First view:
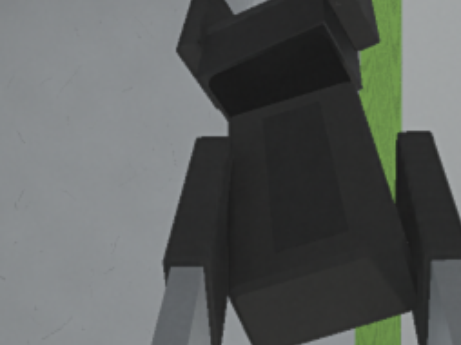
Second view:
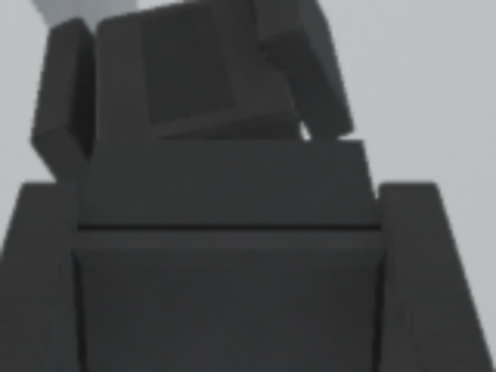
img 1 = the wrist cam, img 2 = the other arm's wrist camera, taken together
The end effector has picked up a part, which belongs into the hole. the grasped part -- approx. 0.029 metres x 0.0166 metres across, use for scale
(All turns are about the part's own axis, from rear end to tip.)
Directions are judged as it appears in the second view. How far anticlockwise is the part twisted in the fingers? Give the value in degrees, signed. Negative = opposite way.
-14

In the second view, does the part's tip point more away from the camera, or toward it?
Toward

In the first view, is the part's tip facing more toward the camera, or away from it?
Away
